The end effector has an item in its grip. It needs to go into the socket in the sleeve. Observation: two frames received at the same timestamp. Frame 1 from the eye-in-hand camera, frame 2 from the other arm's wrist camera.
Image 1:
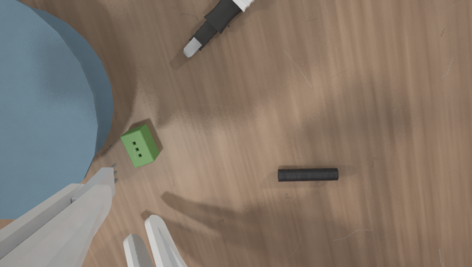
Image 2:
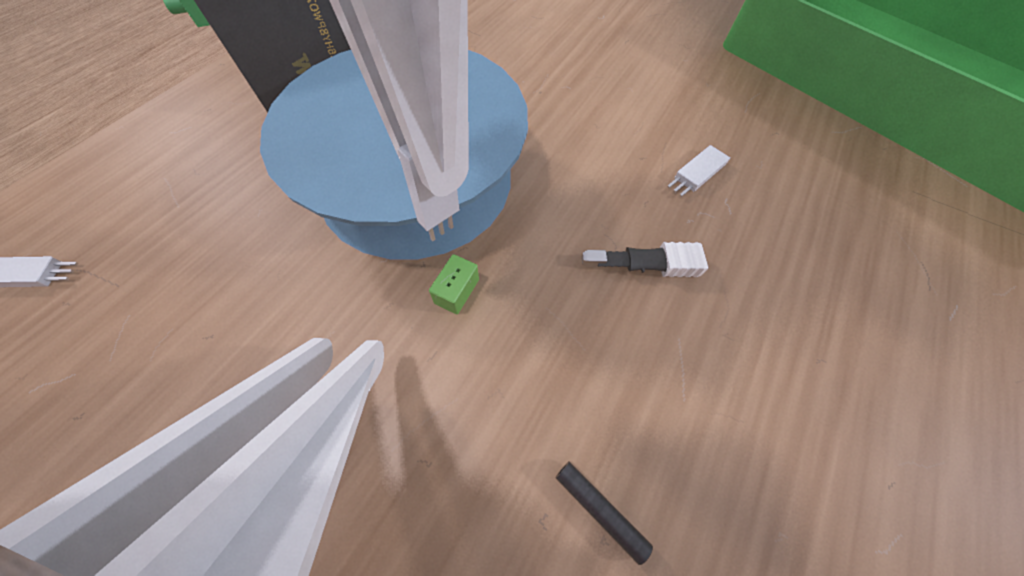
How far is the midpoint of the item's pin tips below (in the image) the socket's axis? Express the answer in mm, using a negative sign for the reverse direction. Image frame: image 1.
0.0
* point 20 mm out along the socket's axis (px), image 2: (446, 248)
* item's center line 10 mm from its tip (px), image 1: (107, 181)
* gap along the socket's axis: 28.6 mm
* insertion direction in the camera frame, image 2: [-0.01, 0.46, 0.89]
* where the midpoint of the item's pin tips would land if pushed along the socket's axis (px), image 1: (136, 149)
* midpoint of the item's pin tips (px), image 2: (442, 233)
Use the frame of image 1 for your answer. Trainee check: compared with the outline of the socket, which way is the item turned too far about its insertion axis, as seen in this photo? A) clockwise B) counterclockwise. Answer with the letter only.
A
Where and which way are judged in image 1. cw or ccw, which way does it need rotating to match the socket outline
ccw
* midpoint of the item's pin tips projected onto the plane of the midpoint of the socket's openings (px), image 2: (453, 277)
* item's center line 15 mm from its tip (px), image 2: (436, 202)
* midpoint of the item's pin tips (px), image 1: (116, 171)
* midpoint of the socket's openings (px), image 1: (137, 149)
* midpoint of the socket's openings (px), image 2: (453, 277)
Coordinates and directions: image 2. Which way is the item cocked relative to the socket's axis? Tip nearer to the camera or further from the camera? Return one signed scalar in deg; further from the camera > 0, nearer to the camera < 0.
2
